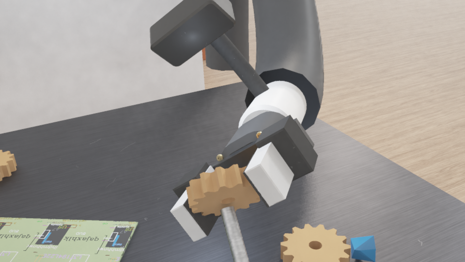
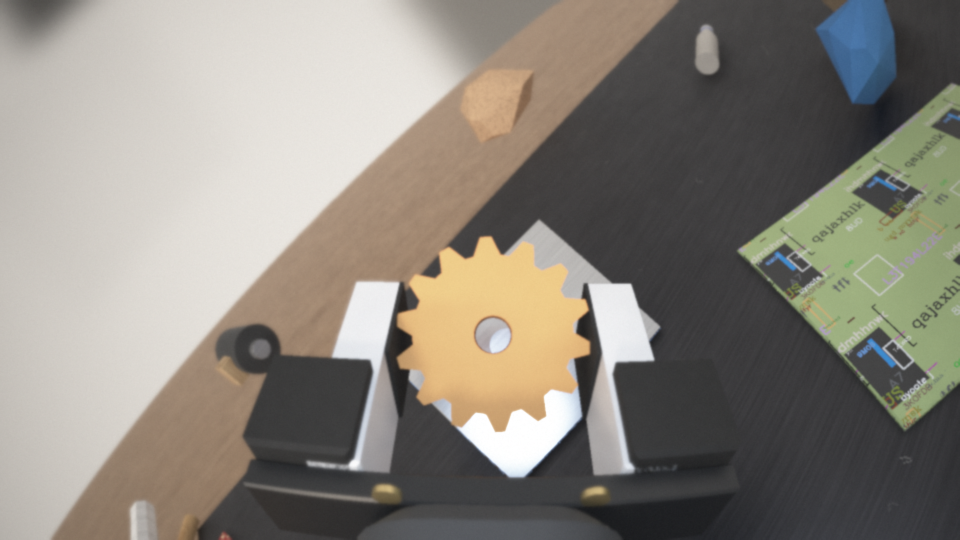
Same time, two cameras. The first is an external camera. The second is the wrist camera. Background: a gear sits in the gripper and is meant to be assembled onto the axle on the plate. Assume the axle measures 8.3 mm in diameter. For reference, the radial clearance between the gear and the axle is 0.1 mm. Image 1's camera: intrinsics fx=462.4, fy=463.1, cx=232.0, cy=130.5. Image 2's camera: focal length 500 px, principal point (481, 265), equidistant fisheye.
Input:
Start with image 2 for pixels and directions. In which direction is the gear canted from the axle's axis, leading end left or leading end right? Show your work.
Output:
Leading end at (493, 335)
10 mm back along its center line: (493, 334)
If it were straight, that would be at (491, 328)
The difference has a component of 1.9 px right
At about 4.44 px/mm, that's 1.9 / 4.44 = 0.4 mm
Its rear end leans asin(0.4 / 10) = 2° that way, so its leading end points left
Answer: left

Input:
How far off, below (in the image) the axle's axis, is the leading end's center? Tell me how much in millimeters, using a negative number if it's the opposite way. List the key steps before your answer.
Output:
Leading end at (493, 335), axle at (506, 344)
Gap along the axis ≈ 3.6 mm
Pushed straight on, it lands at (493, 337)
Its miss has a component of 7.2 px toward the top of the picture
Scale that way ≈ 3.92 px/mm
Offset = 7.2 / 3.92 = 1.8 mm
Answer: -1.8

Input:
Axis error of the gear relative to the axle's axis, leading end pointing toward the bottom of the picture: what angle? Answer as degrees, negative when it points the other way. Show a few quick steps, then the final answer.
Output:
Leading end at (493, 335)
10 mm back along its center line: (493, 334)
If it were straight, that would be at (491, 328)
The difference has a component of 6.6 px toward the bottom of the picture
At about 4.37 px/mm, that's 6.6 / 4.37 = 1.5 mm
Its rear end leans asin(1.5 / 10) = 9° that way, so its leading end points toward the top of the picture
Answer: -9

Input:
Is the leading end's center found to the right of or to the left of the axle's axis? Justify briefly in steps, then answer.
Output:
Leading end at (493, 335), axle at (506, 344)
Gap along the axis ≈ 3.6 mm
Pushed straight on, it lands at (493, 337)
Its miss has a component of 12.7 px left
Scale that way ≈ 3.98 px/mm
Offset = 12.7 / 3.98 = 3.2 mm
Answer: left
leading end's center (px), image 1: (227, 200)
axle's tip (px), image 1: (227, 208)
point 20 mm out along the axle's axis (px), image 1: (218, 176)
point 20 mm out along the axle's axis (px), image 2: (504, 331)
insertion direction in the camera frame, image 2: [0.07, 0.30, 0.95]
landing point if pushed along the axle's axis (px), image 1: (229, 206)
